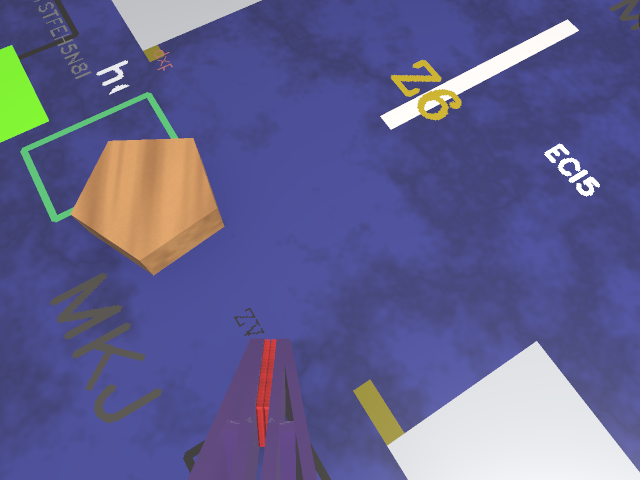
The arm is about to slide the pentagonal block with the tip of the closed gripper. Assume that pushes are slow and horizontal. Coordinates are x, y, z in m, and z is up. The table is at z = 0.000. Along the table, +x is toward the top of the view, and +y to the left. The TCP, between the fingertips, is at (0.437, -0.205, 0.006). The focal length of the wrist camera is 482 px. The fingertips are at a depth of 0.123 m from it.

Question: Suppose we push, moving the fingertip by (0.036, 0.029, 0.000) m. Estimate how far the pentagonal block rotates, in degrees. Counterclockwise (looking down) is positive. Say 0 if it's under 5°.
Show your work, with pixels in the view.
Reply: The push goes from (271, 357) to (172, 228).
In the view, it goes mostly up.
The center of mass is at (152, 200).
The push's line passes through the center of mass.
Pushing up, through the center of mass, slides it with almost no turn.
Answer: 0
